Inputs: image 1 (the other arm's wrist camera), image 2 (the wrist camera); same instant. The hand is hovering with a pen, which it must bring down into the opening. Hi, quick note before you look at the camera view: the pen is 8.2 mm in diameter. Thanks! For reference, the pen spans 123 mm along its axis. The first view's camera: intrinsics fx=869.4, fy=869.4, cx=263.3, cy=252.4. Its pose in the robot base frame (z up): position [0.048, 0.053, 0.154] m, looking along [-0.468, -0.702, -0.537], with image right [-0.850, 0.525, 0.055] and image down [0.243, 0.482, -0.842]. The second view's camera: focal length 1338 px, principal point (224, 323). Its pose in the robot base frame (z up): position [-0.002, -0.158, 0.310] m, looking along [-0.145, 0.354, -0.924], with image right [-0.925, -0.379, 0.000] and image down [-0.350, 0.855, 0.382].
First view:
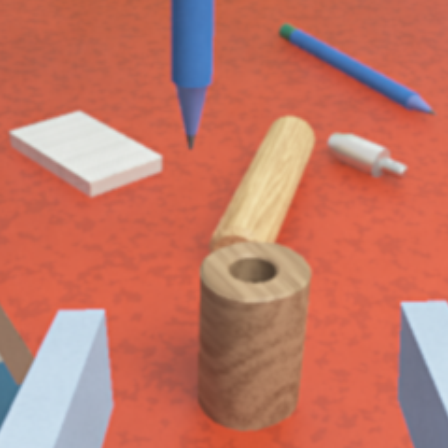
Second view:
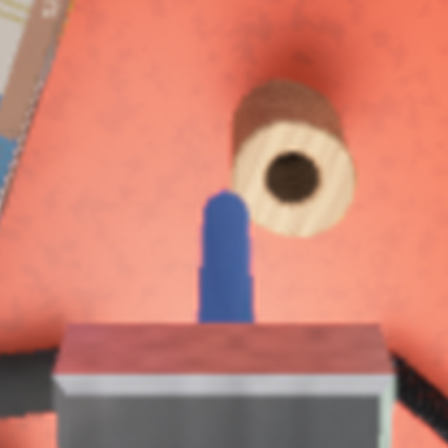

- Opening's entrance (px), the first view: (253, 267)
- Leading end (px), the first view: (190, 149)
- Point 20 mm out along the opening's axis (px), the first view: (257, 193)
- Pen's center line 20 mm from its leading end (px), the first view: (191, 57)
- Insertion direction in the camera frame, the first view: [-0.05, 0.84, 0.54]
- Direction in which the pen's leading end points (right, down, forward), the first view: [-0.05, 0.84, 0.54]
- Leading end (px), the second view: (225, 188)
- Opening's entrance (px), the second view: (292, 178)
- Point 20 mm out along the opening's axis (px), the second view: (297, 207)
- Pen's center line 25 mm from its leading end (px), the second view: (225, 232)
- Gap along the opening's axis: 0.0334 m
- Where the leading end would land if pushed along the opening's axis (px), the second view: (225, 141)
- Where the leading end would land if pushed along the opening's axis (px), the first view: (189, 281)
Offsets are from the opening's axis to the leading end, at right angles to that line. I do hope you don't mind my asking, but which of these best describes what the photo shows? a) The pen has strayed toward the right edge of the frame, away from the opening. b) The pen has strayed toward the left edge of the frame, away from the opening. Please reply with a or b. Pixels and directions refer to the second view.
b
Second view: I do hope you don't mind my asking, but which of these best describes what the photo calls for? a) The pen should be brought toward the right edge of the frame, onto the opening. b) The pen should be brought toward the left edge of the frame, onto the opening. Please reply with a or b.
a
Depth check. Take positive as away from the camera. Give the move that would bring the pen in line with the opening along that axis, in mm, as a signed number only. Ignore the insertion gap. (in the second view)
+9.2
